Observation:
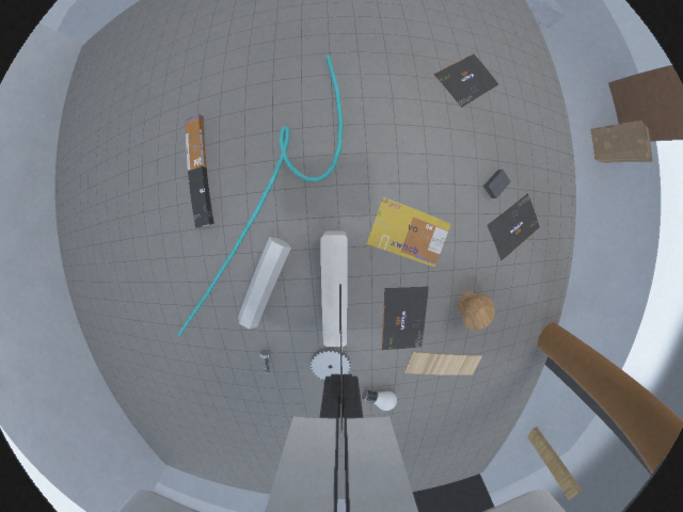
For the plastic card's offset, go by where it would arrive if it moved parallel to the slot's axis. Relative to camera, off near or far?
Near
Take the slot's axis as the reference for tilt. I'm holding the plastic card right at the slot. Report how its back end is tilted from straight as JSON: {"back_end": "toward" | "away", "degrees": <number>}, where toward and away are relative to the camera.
{"back_end": "away", "degrees": 14}
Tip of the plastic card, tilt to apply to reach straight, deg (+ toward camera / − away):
-14°
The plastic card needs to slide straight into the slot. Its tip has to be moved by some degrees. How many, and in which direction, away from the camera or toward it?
14 degrees, away from the camera.
